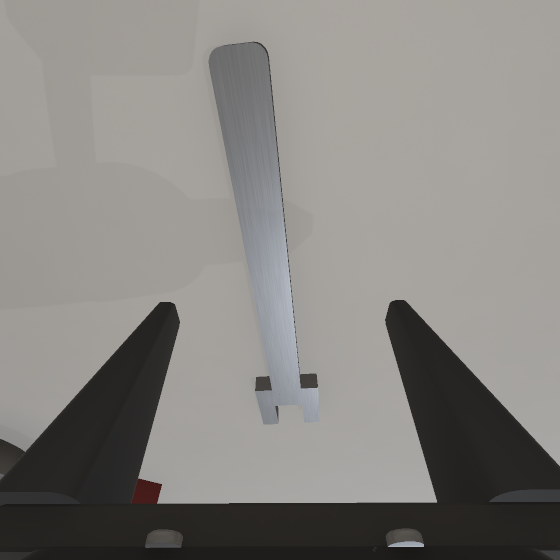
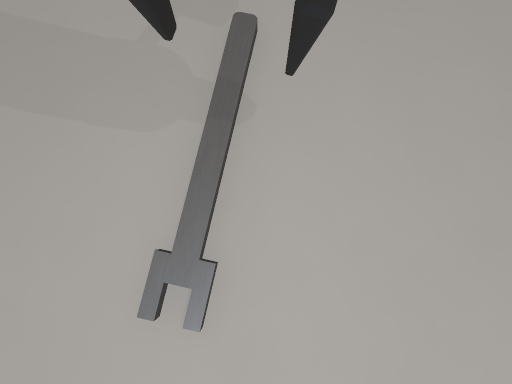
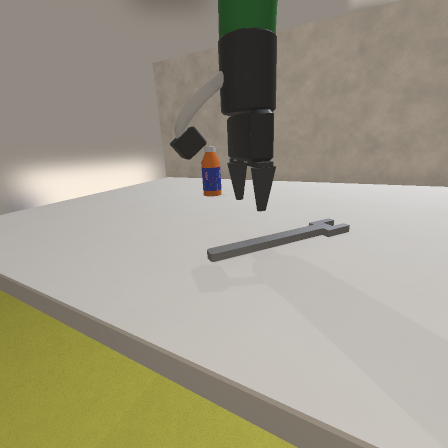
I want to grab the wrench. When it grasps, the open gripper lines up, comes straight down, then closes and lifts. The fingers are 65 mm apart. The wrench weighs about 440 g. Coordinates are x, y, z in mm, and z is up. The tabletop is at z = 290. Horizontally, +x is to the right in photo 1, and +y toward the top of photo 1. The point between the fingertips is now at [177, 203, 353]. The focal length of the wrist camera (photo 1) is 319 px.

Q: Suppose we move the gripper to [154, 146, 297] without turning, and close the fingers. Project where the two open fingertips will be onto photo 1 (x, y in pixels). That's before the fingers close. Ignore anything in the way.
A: [183, 318] and [299, 317]

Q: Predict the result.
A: It's held firmly, and lifts cleanly.
